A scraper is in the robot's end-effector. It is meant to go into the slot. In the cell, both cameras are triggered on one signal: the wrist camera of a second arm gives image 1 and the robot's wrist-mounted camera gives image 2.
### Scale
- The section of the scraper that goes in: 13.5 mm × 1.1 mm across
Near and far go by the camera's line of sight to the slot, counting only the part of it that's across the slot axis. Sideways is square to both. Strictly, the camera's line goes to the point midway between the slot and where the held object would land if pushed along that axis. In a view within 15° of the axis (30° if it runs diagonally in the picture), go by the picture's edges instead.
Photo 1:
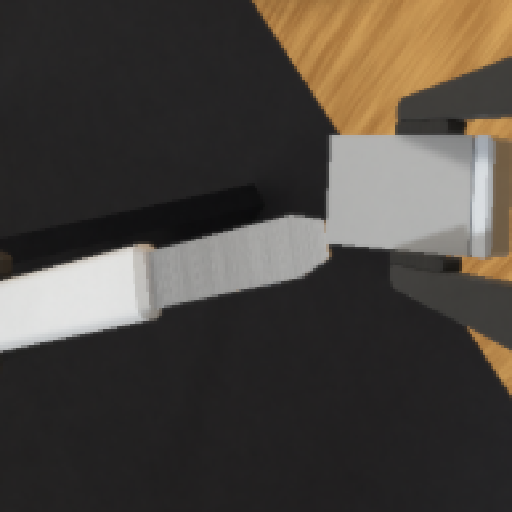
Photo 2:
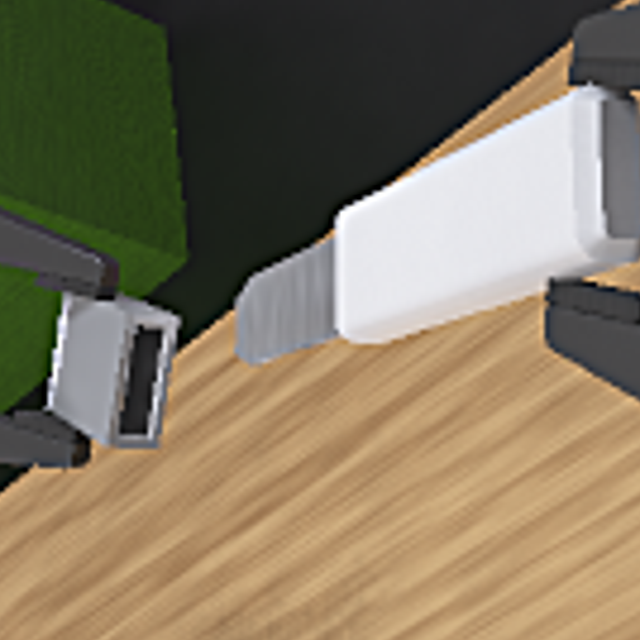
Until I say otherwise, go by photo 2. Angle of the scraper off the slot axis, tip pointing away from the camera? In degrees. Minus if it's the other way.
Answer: +9.4
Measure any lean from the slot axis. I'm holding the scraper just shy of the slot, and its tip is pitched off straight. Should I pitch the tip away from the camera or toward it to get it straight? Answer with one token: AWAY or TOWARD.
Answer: TOWARD
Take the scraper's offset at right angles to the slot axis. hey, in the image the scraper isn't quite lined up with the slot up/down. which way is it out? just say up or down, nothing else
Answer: up
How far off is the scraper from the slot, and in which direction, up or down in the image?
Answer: 13.3 mm up
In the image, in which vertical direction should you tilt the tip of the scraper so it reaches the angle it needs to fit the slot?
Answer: Up
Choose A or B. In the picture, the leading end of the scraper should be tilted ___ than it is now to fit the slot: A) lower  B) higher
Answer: B
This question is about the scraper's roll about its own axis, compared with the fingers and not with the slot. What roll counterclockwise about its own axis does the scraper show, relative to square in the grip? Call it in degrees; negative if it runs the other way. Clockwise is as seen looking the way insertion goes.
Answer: +0.6
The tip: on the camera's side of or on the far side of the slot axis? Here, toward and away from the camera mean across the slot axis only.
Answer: Far side
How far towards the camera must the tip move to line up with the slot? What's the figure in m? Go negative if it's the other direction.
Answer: +0.0061
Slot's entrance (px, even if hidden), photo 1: (341, 189)
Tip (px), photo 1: (327, 238)
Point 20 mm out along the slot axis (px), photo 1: (265, 185)
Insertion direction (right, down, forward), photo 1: [0.80, -0.01, -0.59]
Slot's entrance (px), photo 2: (143, 381)
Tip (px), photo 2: (237, 327)
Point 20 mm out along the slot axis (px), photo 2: (187, 404)
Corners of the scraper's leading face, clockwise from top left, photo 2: (236, 301), (239, 301), (238, 353), (235, 353)
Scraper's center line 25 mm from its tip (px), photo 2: (293, 304)
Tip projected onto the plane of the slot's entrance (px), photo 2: (212, 318)
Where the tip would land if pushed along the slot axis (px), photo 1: (368, 242)
